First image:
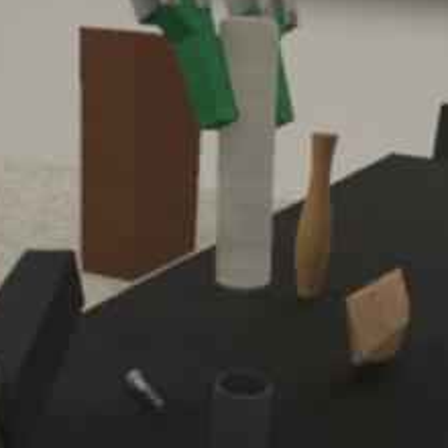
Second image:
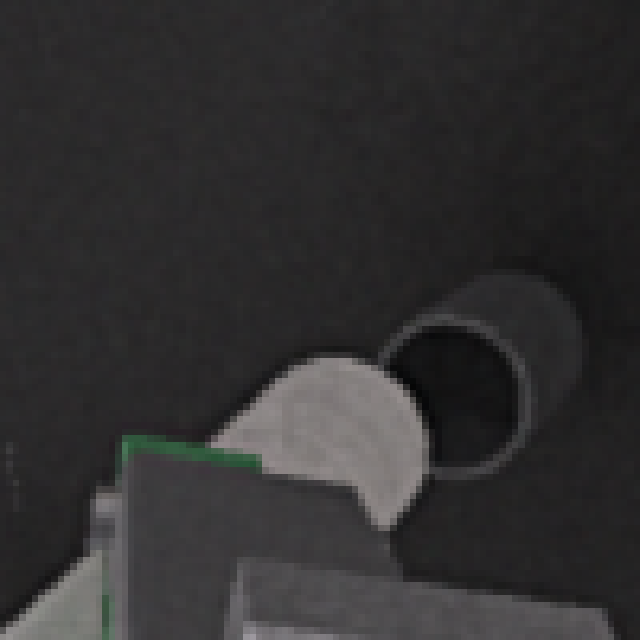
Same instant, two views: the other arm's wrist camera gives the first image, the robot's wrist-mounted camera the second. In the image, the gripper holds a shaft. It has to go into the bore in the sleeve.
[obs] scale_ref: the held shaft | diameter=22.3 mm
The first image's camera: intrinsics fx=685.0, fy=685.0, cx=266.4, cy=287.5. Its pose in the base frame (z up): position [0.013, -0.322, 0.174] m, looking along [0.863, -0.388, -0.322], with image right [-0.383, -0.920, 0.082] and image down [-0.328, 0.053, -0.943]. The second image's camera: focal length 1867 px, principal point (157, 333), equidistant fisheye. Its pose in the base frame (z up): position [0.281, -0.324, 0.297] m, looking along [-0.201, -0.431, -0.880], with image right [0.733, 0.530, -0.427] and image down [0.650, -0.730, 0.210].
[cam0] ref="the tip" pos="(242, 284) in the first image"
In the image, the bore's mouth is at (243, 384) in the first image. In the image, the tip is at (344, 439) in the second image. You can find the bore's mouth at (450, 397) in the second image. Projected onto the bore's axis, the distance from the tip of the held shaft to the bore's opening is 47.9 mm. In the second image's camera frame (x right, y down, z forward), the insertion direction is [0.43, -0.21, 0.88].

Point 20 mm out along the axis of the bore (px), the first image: (246, 342)
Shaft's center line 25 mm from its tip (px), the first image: (244, 224)
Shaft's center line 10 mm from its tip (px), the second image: (322, 464)
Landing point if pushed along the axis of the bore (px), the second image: (452, 355)
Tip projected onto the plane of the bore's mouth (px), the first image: (235, 389)
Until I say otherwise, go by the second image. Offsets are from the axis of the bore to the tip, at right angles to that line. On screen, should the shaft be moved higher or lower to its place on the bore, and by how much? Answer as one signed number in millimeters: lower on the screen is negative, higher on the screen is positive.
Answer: -6.5 mm
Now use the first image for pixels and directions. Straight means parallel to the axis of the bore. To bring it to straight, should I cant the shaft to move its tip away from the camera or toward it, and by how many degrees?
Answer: Tip away from the camera, 4°
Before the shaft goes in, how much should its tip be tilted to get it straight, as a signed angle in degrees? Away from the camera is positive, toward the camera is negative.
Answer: +4°
